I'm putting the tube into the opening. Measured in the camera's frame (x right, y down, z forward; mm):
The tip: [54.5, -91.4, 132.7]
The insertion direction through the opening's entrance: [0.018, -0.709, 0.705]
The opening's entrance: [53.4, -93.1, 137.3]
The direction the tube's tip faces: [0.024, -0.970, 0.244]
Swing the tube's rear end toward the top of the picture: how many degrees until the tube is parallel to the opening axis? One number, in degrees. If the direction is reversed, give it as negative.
31

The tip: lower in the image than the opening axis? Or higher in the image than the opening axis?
higher

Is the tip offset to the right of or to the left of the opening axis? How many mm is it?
1.2 mm right

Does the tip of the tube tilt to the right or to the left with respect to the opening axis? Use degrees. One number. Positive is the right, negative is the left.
1
